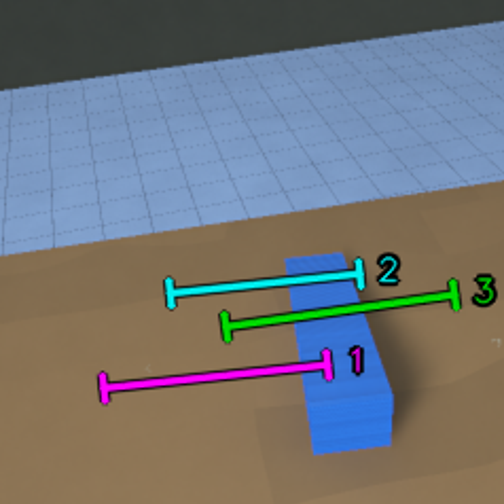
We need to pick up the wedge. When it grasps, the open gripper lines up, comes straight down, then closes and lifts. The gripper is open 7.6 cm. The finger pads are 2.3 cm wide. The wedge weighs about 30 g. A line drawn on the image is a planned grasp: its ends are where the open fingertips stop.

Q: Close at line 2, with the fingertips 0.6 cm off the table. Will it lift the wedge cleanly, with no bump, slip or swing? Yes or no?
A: No
